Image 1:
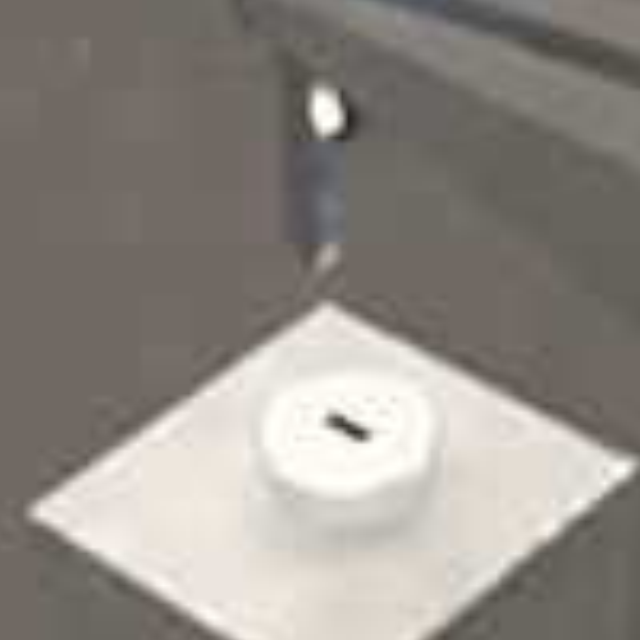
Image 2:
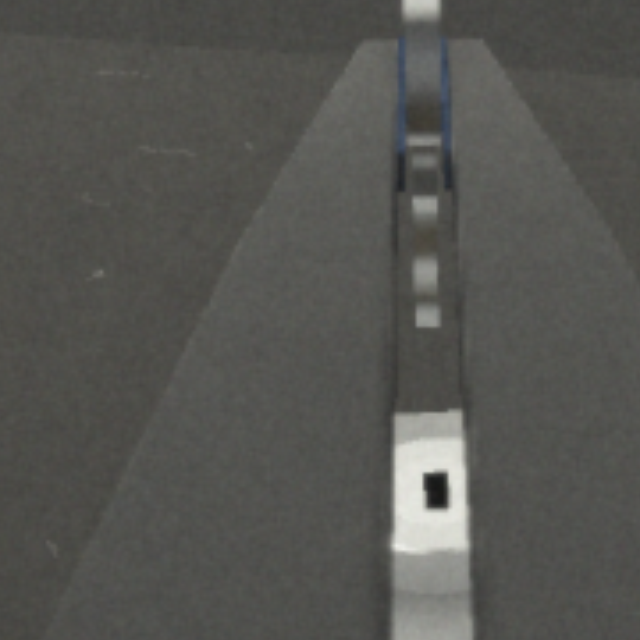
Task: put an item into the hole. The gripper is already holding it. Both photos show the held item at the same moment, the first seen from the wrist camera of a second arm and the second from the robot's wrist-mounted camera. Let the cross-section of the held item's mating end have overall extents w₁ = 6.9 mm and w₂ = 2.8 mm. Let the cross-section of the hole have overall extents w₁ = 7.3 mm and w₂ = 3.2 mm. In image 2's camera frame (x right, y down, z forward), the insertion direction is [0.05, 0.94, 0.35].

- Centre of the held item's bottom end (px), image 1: [317, 262]
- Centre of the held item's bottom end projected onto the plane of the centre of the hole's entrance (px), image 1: [329, 417]
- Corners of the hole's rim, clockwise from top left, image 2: [423, 473], [447, 471], [450, 509], [425, 511]
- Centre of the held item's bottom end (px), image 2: [427, 321]
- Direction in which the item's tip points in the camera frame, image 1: [0.00, 0.68, 0.73]
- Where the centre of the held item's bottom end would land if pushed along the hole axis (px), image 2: [436, 474]
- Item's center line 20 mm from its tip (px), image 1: [309, 105]
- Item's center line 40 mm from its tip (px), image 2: [421, 14]
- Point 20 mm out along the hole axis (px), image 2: [428, 354]
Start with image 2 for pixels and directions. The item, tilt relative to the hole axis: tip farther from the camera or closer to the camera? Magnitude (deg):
0 degrees
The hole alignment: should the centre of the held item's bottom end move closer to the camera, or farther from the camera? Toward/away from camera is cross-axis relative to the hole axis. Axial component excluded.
Closer
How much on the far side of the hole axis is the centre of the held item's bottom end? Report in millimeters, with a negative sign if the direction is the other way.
3.2
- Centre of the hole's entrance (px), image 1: [348, 427]
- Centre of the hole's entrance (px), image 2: [436, 490]
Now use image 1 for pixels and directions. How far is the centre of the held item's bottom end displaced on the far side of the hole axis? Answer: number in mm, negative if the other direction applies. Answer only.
2.3
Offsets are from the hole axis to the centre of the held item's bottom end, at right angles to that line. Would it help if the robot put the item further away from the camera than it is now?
No
